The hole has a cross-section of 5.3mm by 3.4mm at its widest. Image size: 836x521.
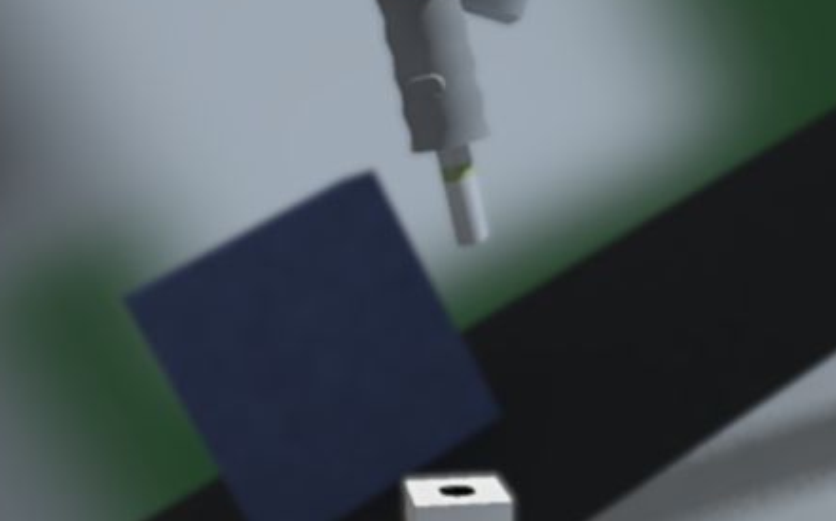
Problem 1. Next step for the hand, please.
Swing the held part's tail end 11.6° right and 9.0° farther from the camera, pivoting on its tip. Turn it 24.3° counterclockwise, as seen from its tail end. Shift the held part 2 mm left and 4 mm closer to the camera. Then slide it straight in.
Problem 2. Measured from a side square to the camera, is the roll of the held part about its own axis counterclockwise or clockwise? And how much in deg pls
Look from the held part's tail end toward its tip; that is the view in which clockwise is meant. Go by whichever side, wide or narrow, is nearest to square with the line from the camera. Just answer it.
clockwise, 17.9°
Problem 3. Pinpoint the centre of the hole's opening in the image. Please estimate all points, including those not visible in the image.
(457, 490)
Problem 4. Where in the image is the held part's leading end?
(473, 240)
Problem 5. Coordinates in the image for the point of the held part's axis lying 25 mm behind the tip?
(421, 9)
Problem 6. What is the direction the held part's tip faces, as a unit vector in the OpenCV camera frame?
[0.22, 0.95, 0.24]
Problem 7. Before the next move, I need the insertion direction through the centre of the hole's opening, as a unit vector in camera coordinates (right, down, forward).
[0.02, 1.00, 0.09]
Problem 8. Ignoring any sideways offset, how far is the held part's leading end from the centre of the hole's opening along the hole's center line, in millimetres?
26 mm
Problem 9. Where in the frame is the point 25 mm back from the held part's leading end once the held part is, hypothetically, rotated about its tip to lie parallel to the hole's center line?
(469, 5)
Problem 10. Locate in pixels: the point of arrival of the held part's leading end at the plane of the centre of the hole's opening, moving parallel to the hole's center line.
(477, 482)
